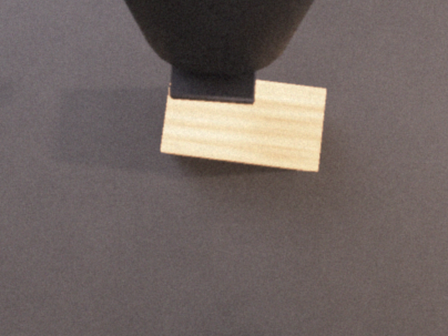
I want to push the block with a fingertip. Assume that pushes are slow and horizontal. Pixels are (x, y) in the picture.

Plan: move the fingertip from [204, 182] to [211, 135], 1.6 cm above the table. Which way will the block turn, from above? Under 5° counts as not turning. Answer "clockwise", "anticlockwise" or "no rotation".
clockwise

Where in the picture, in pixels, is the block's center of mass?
[241, 124]

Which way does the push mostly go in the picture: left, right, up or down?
up
